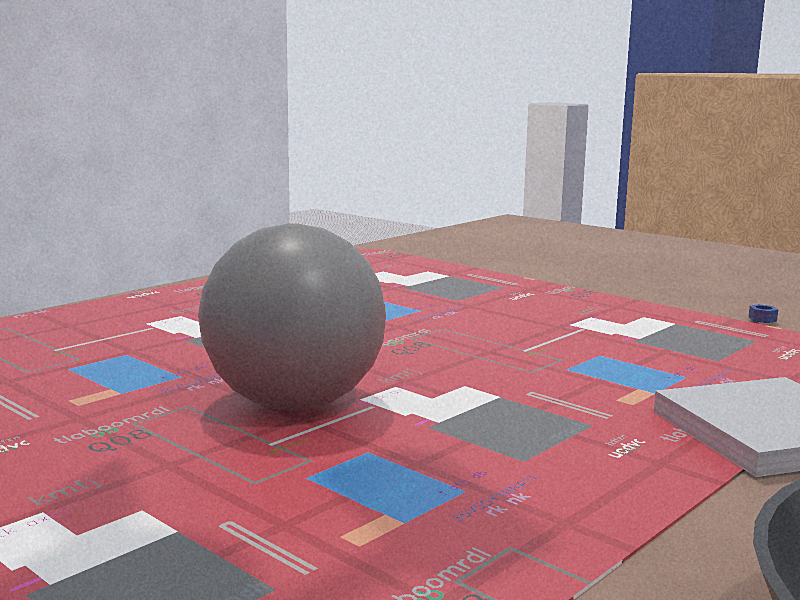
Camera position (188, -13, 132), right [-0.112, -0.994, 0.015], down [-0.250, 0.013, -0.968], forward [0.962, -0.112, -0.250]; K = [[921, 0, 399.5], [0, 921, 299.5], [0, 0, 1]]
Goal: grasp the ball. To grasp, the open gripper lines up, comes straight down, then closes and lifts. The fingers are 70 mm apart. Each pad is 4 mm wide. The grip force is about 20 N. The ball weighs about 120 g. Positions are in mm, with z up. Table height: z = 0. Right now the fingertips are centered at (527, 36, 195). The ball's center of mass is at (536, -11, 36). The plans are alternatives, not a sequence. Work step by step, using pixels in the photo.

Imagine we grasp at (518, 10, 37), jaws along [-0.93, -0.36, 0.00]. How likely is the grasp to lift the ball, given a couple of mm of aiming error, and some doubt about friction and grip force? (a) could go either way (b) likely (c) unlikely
Open fingertips: (208, 303) and (267, 352)
Their height above the table: 37 mm
Way in: a finger hits the ball at (213, 299).
Answer: c

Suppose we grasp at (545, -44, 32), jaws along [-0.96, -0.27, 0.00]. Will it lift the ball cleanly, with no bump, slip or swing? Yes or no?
Open fingertips: (345, 296) and (406, 340)
Their height above the table: 32 mm
Way in: clear.
The fingers overlap it by 20 mm from their tips.
They meet a corner or a slope.
That's too steep for friction to hold.
Answer: No
